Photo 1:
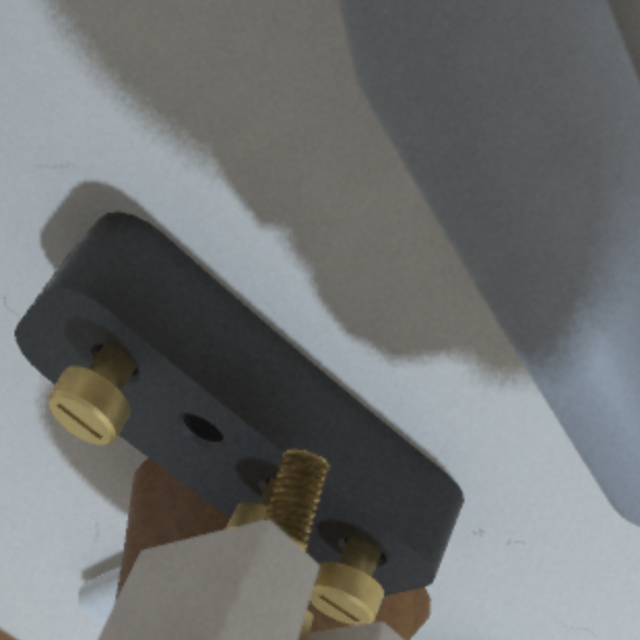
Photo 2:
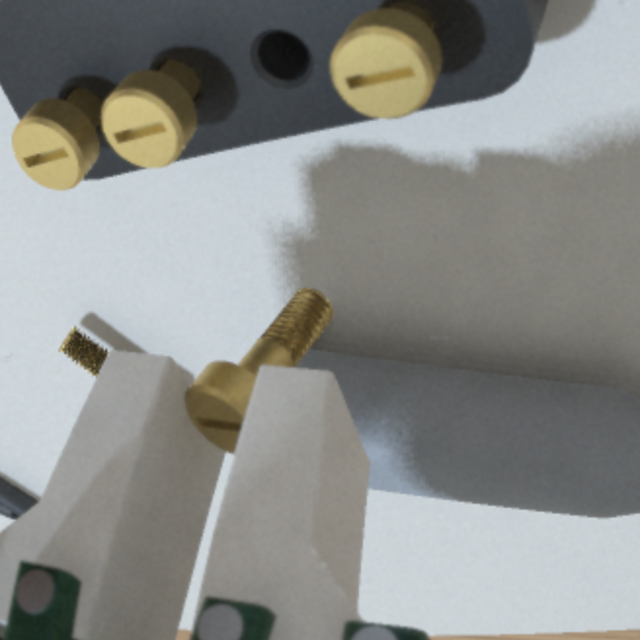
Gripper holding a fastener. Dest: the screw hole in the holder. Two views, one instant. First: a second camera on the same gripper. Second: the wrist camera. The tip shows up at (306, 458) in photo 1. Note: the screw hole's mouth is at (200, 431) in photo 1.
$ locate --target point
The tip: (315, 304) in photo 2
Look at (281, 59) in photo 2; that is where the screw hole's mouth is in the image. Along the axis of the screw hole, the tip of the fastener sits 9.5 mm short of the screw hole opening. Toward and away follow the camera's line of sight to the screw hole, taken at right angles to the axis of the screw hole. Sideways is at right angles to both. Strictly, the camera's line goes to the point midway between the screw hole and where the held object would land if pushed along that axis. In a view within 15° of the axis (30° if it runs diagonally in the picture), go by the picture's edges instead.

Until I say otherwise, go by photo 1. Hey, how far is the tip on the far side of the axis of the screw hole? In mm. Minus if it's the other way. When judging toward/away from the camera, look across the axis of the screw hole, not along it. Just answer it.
-27.4

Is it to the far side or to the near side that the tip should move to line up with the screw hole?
far side

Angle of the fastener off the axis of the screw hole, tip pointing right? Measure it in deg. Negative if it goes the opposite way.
-10

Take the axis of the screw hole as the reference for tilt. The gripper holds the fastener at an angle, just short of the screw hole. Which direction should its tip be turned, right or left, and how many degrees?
Right, 10 degrees
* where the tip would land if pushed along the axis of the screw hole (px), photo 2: (334, 256)

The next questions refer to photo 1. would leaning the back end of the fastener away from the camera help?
no
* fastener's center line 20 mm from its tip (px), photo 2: (233, 408)
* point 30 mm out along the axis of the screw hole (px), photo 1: (109, 610)
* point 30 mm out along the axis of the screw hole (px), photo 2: (180, 215)
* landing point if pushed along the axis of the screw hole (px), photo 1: (337, 397)
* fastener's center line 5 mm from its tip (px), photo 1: (295, 497)
